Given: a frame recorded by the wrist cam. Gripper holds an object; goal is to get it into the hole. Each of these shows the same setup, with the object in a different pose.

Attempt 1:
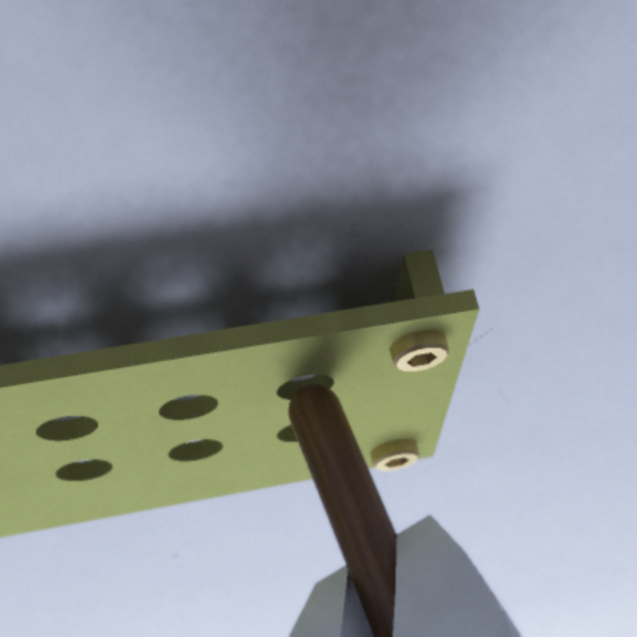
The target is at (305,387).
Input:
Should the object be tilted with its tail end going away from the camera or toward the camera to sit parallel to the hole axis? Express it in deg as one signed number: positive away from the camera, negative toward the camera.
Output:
9

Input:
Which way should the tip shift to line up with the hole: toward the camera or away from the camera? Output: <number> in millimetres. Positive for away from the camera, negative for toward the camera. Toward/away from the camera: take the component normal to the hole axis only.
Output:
0.0

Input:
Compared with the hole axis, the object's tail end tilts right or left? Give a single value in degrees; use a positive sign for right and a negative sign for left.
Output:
9

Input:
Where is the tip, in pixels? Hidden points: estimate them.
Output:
(306,390)

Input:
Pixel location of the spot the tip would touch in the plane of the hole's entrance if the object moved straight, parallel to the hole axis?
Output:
(305,387)

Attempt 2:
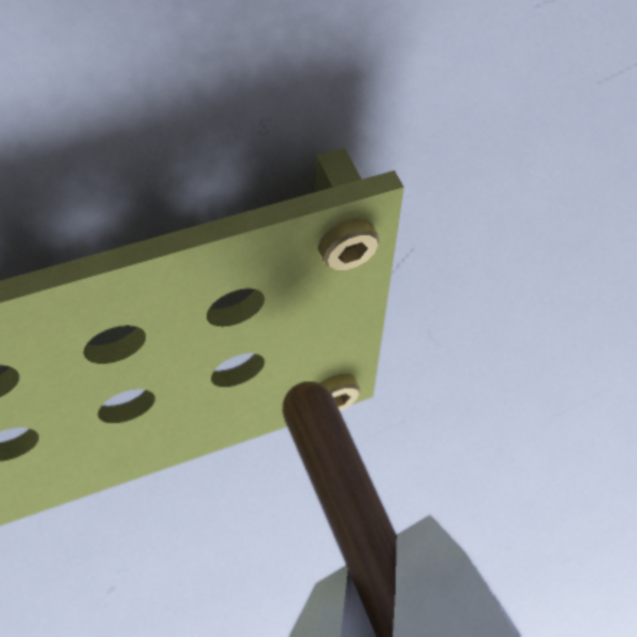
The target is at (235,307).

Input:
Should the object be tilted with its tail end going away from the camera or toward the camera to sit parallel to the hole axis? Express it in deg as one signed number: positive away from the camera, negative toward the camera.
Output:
-1

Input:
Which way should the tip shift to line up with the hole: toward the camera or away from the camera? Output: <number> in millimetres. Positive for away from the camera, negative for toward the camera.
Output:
-8.4

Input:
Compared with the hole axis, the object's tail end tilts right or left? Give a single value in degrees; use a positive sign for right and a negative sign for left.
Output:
0

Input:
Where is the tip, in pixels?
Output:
(299,386)

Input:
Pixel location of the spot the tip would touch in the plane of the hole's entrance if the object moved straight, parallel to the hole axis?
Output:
(277,337)

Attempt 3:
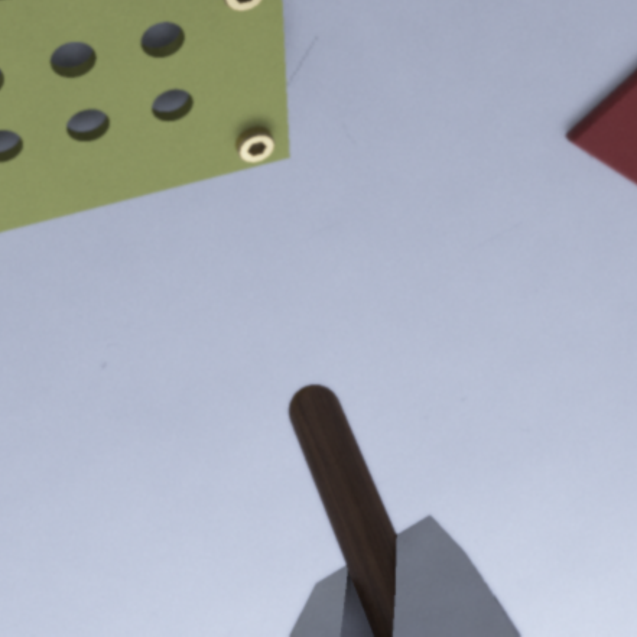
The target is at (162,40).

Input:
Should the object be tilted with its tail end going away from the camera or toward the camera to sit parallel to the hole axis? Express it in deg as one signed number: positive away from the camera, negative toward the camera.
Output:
0

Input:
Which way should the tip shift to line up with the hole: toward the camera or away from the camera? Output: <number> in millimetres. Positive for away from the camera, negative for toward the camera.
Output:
0.0

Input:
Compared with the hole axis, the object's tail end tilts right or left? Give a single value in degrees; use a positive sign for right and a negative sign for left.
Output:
0

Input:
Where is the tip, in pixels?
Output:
(306,390)

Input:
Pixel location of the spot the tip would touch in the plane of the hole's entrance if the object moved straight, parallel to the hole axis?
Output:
(162,40)

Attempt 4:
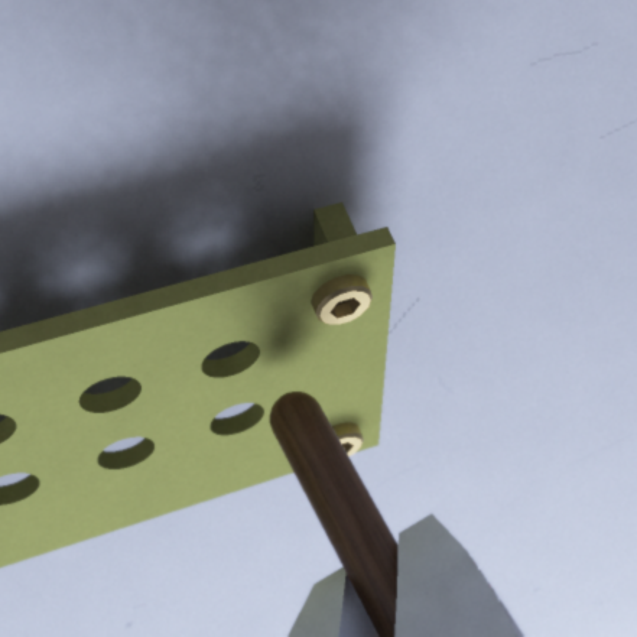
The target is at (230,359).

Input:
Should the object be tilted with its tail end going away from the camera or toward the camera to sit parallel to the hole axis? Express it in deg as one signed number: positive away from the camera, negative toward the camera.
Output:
0

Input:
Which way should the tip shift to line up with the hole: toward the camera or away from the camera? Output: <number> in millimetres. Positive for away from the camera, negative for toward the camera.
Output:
-5.5

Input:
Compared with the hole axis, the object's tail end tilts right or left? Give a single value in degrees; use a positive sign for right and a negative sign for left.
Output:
7

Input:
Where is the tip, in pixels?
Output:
(285,397)

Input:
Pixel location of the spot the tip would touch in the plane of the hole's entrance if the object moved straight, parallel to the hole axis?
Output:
(276,373)

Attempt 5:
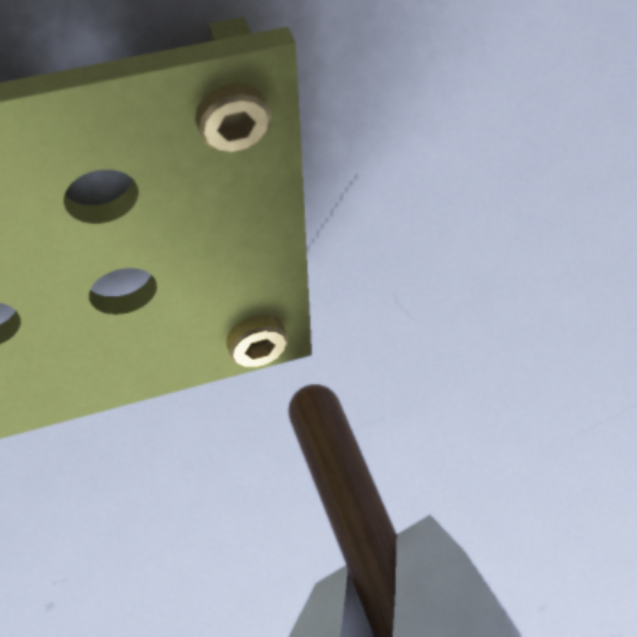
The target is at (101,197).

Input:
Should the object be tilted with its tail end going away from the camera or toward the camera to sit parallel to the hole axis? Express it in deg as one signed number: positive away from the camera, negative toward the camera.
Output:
-3

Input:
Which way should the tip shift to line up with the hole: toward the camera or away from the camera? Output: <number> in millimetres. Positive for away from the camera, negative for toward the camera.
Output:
-32.1

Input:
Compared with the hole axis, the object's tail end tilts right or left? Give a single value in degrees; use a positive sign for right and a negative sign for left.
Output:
2

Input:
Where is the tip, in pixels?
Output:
(306,390)

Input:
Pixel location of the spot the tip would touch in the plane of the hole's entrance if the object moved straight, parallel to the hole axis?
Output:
(300,374)

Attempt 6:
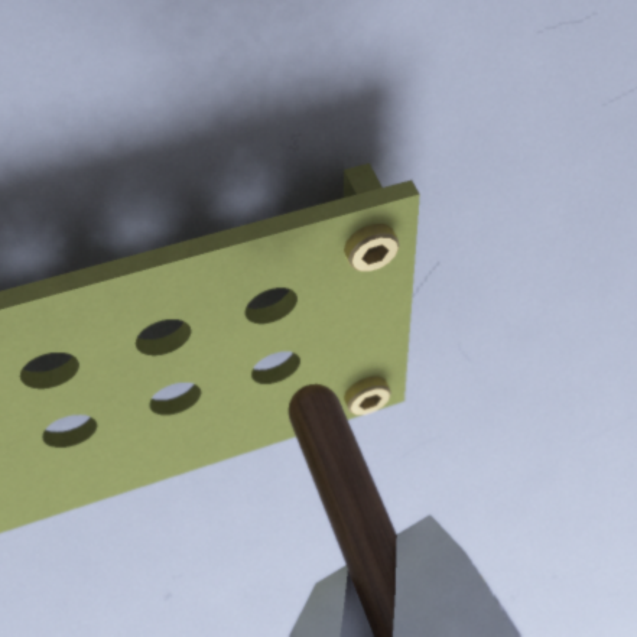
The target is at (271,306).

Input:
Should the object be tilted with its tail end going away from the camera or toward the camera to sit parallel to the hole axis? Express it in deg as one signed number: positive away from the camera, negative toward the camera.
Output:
0

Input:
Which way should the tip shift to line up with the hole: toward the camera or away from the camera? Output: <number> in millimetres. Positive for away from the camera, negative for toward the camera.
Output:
0.0

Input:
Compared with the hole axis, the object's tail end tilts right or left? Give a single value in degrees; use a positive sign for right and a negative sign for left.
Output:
0

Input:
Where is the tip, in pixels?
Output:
(306,389)

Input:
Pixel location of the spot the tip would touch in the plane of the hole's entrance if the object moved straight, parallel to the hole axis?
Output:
(271,305)

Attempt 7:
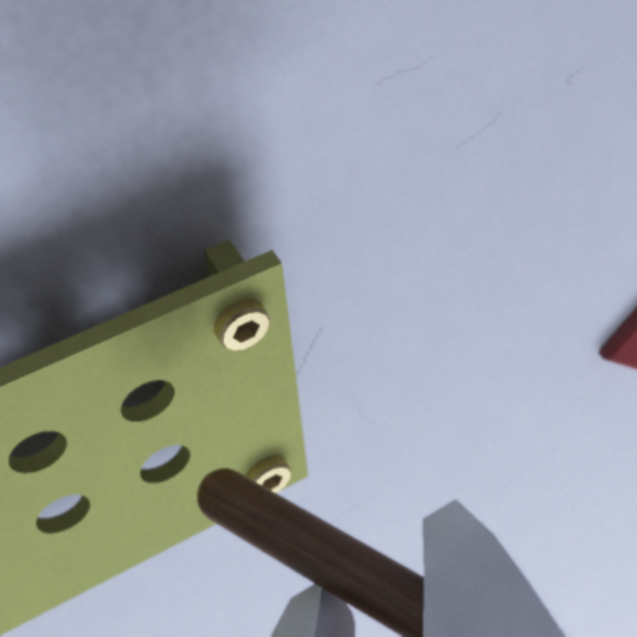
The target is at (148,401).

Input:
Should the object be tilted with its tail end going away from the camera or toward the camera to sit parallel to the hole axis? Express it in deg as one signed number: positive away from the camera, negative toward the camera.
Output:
7

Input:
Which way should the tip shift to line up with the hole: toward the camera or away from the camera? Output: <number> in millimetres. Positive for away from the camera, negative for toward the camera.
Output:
-3.3

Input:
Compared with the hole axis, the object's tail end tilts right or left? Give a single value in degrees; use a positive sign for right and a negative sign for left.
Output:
23

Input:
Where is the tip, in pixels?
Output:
(205,484)

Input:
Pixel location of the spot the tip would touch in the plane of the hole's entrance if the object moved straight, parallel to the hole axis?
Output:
(165,412)
